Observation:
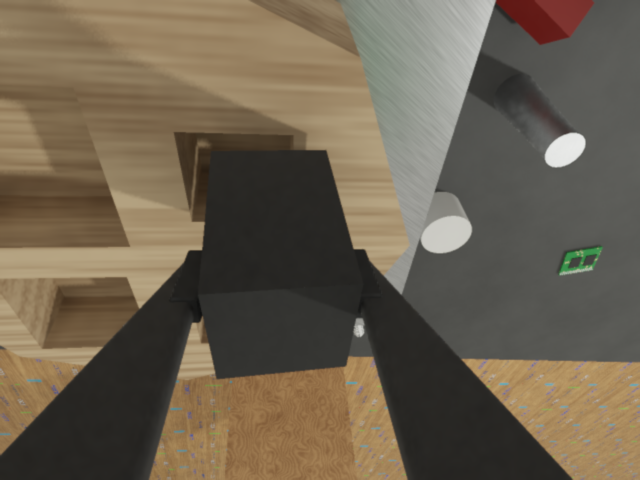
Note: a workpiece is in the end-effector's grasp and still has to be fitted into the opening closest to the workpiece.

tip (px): (271, 196)
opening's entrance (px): (238, 181)
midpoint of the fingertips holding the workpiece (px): (279, 259)
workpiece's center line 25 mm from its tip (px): (275, 245)
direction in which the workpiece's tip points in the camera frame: [-0.16, -0.69, 0.70]
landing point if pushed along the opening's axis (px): (271, 183)
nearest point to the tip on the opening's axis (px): (237, 194)
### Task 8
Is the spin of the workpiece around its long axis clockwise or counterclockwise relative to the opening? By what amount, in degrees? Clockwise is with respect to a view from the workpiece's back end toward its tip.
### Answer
0.0°
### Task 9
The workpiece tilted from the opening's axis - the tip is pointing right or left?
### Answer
left
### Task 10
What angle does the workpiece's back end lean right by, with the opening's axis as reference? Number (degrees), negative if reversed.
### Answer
3.5
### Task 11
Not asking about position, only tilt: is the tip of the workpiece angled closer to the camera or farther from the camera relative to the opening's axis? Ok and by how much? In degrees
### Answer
1.0° farther
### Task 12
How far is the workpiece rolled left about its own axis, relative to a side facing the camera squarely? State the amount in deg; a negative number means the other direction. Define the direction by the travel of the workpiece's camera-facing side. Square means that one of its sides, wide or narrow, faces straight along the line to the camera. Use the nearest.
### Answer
-2.9
